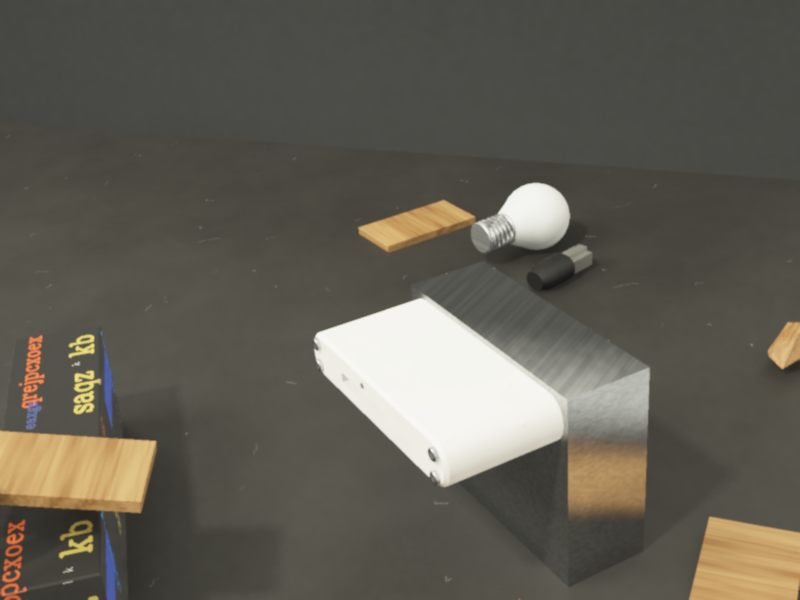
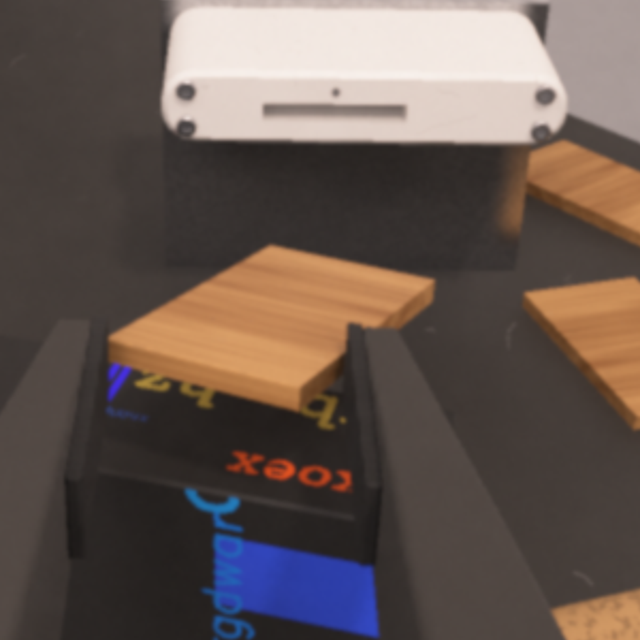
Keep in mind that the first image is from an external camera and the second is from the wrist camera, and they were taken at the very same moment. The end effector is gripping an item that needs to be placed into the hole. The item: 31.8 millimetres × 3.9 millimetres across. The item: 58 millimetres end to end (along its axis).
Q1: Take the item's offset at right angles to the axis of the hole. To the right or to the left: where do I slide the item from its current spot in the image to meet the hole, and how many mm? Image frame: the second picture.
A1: To the right, 1.0 mm
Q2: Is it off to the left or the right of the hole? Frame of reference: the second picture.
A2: left
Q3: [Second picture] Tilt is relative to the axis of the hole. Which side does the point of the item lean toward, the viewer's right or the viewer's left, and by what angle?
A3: The viewer's right, 24°
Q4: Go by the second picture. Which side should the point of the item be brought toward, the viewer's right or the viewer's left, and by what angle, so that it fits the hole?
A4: The viewer's left, 24°
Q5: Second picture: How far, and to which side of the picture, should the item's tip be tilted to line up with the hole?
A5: 24° to the left
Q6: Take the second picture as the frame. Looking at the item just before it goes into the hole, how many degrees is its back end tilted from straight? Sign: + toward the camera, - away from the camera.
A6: +16°
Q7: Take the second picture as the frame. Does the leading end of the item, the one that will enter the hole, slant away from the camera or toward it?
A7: away
